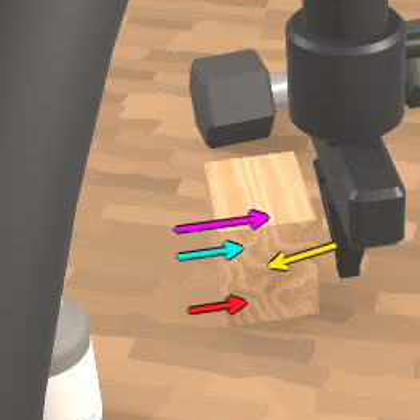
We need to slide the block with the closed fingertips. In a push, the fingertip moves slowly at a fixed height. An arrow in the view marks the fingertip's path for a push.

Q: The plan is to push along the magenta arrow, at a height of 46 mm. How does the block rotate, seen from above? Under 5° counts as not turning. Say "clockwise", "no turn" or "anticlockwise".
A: no turn
